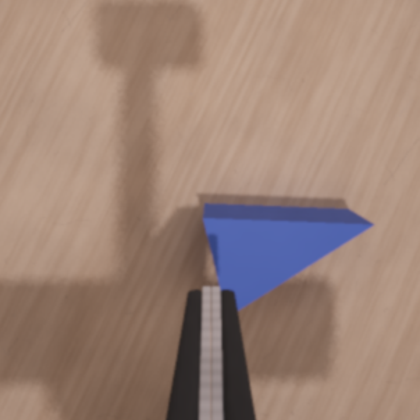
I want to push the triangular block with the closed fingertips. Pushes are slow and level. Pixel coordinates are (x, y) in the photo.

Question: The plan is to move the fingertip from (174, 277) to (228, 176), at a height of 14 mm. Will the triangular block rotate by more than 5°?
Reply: Yes.
